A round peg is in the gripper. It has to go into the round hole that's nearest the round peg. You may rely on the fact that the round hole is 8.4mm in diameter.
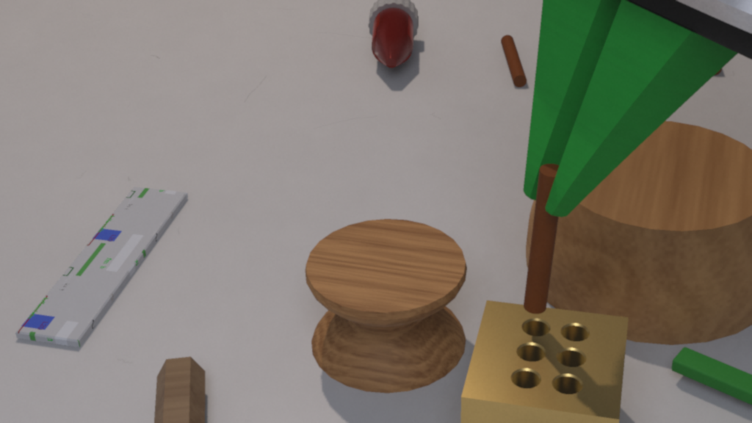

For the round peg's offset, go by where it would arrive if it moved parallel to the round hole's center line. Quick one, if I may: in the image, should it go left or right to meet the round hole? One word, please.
right
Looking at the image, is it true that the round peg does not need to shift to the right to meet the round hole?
No
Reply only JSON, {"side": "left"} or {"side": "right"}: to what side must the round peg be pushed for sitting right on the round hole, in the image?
{"side": "right"}
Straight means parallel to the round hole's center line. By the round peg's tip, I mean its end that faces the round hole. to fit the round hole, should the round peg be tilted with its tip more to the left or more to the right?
right
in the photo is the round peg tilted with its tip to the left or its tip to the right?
left
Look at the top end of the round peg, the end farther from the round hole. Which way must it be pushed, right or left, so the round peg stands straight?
Left
